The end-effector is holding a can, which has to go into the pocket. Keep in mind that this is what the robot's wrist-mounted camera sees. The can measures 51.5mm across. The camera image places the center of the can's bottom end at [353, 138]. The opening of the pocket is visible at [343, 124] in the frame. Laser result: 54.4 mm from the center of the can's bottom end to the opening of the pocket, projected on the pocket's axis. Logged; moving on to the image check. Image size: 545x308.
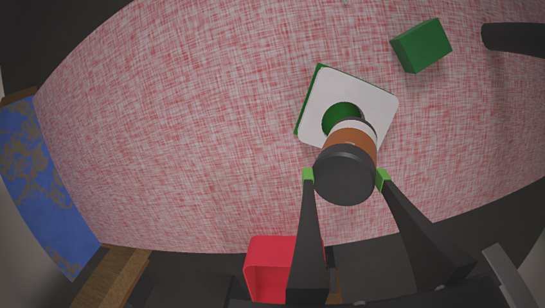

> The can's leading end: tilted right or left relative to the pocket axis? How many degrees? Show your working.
Leading end at [353, 138]
50 mm back along its center line: [347, 163]
If it were straight, that would be at [367, 159]
The difference has a component of 18.4 px left
At about 1.09 px/mm, that's 18.4 / 1.09 = 16.9 mm
Its rear end leans asin(16.9 / 50) = 20° that way, so its leading end points right
So: 20° right

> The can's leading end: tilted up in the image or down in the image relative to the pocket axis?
Up

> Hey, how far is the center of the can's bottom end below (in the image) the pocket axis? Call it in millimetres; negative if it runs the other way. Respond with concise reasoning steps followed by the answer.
Leading end at [353, 138], pocket at [343, 124]
Gap along the axis ≈ 54.4 mm
Pushed straight in, it lands at [343, 124]
Its miss has a component of 0.3 px down in the image
Scale that way ≈ 0.74 px/mm
Offset = 0.3 / 0.74 = 0.4 mm
So: 0.4

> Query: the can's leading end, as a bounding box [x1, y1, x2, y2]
[332, 117, 375, 157]

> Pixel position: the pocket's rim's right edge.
[365, 125]

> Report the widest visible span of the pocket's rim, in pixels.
45

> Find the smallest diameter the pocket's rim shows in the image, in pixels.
43

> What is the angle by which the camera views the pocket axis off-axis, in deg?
20
